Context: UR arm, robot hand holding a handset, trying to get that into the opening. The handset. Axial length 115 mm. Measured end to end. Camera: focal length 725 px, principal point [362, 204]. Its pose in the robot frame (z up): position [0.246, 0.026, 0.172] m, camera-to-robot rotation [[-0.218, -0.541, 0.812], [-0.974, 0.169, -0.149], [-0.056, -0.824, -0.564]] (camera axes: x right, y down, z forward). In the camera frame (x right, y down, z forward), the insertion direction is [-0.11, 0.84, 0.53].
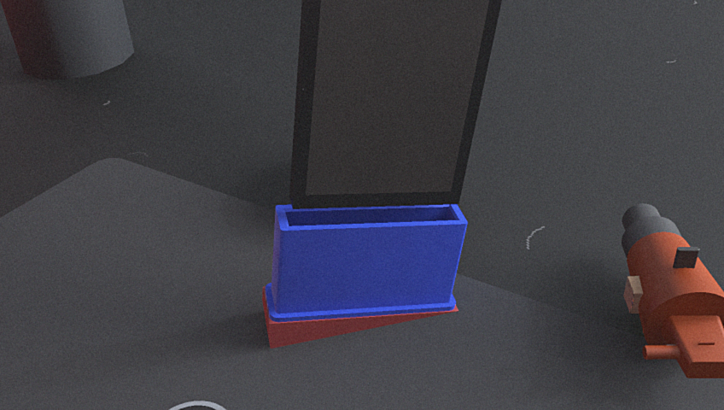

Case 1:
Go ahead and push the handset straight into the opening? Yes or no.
Yes. It's lined up and straight, so slide it straight in.

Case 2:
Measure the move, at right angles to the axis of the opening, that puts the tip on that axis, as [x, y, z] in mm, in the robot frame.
[0.0, 0.3, 0.0]

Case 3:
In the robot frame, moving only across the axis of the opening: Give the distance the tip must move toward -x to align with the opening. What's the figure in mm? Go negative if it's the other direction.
0.0

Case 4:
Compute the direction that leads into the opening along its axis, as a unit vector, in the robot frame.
[0.00, 0.17, -0.99]
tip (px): [375, 200]
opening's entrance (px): [372, 214]
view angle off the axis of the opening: 57°
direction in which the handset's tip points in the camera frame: [-0.11, 0.84, 0.53]
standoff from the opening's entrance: 5.2 mm
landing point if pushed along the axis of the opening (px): [373, 214]
